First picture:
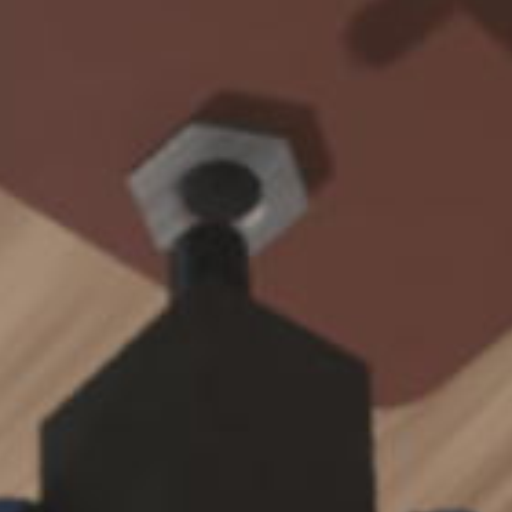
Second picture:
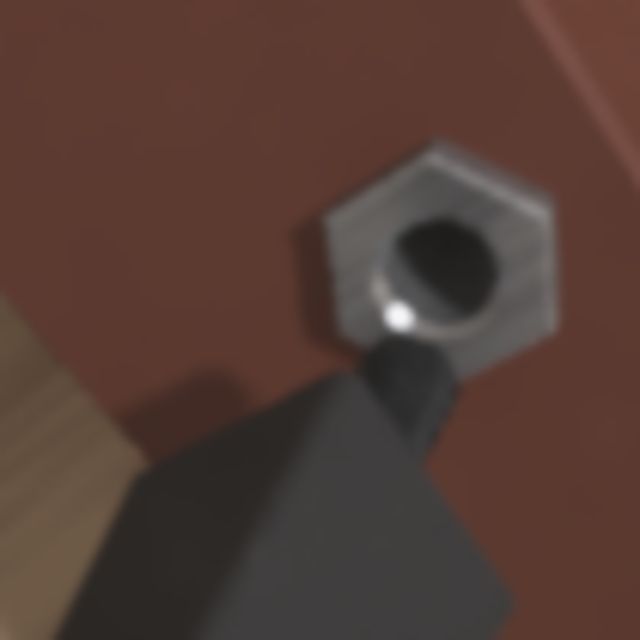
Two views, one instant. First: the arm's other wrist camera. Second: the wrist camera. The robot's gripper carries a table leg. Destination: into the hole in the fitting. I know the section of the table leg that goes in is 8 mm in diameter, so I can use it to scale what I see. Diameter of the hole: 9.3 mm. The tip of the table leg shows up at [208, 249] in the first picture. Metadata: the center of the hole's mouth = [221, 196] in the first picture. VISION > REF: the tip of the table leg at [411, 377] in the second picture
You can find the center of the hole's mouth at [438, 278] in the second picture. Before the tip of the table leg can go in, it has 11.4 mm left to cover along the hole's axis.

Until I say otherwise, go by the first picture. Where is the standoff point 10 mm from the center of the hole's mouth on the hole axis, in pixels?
[212, 252]

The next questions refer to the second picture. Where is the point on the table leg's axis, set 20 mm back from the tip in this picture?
[324, 533]

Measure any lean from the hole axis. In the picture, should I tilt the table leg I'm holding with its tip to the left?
Yes

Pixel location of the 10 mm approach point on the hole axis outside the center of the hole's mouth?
[415, 349]

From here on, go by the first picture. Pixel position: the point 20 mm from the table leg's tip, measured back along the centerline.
[213, 388]

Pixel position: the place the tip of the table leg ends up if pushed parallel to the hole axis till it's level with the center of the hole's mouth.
[219, 185]

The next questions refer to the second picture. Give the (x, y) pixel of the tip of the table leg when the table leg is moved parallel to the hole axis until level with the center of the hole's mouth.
[437, 296]

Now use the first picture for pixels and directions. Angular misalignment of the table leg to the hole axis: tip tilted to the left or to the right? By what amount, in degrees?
7° left

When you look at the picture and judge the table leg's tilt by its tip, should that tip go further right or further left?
The tip should go further right.
